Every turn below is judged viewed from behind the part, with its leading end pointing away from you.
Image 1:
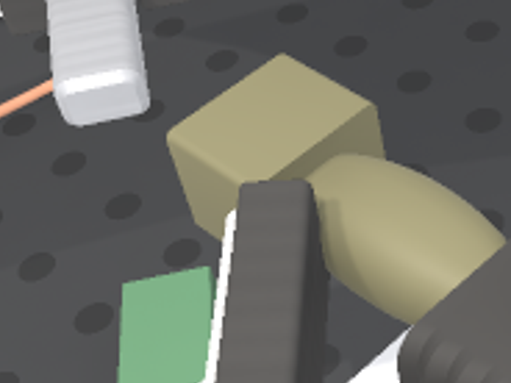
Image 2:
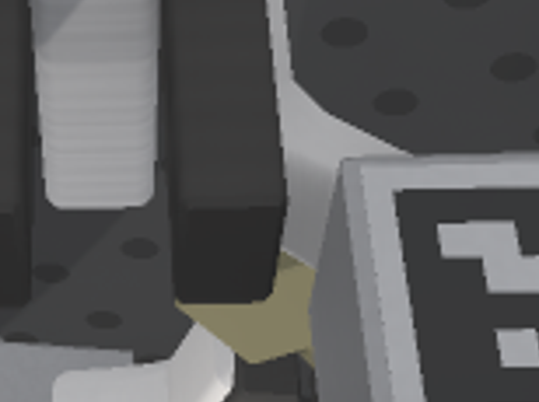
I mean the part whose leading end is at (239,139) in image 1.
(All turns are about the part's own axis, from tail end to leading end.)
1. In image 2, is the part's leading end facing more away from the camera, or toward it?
Toward
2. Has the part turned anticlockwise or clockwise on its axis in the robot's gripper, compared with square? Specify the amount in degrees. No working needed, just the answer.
Anticlockwise, 3°
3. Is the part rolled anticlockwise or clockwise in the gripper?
Anticlockwise
